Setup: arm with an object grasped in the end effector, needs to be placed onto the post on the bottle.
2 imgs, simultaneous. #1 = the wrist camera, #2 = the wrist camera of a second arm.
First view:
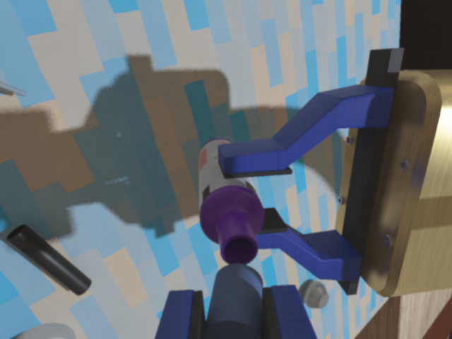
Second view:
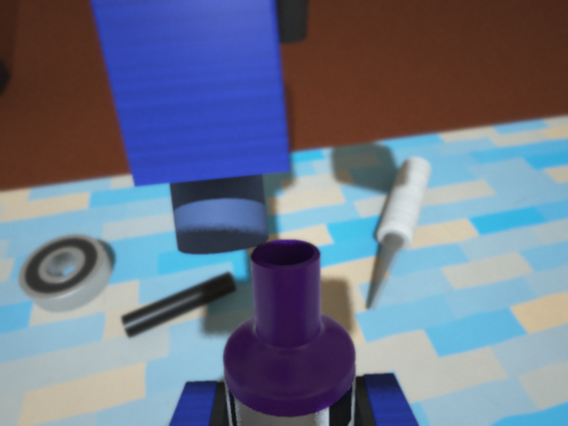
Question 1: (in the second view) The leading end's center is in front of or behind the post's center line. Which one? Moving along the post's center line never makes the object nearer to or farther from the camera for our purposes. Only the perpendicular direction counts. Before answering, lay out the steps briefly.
The second view: leading end at (224, 244), post at (285, 252)
The first view: leading end at (238, 281), post at (239, 251)
Let g be the gap along the axis, d the offset away from the second view's camera, and s the offset to the right in the second view
s ≈ -10.1 mm
In the second view it looks 1.7 mm out along the axis: 0.91 g + 0.42 d + 0.04 s = 1.7
In the first view it looks -2.2 mm across the axis (right is positive): -1.0 d + 0.09 s = -2.2
Solving: g = 1.7 mm, d = 1.3 mm
=> behind
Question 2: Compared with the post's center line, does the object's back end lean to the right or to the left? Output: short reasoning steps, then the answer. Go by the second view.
Leading end at (224, 244)
10 mm back along its center line: (217, 184)
If it were straight, that would be at (218, 186)
The difference has a component of 2.2 px to the left
At about 6.29 px/mm, that's 2.2 / 6.29 = 0.3 mm
Its back end leans asin(0.3 / 10) = 2° that way, so its leading end points to the right
=> left
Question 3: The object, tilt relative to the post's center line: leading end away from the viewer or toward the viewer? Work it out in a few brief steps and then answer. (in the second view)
If it were straight, the object would be seen about 67° from end-on
It's seen about 80° from end-on
Its back end leans 80 - 67 = 13° away from the viewer, so its leading end points toward the viewer
=> toward
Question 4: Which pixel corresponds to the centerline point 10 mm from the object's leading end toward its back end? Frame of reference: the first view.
(235, 308)
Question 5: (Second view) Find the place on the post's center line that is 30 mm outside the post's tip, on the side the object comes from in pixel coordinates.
(278, 58)
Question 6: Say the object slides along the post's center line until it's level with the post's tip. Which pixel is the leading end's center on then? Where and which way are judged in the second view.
(225, 253)
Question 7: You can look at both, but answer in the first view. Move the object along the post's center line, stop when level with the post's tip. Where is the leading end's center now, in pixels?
(238, 277)
